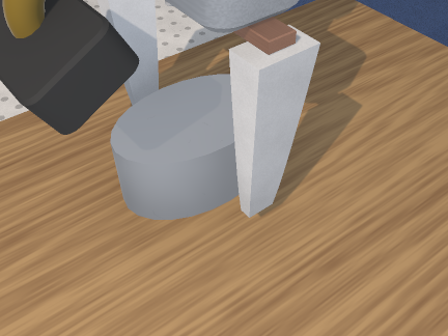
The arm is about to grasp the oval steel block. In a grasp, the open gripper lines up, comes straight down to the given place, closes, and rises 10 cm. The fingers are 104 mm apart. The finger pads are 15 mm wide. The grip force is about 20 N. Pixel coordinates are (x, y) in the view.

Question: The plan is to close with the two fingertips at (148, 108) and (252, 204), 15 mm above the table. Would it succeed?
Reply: Yes
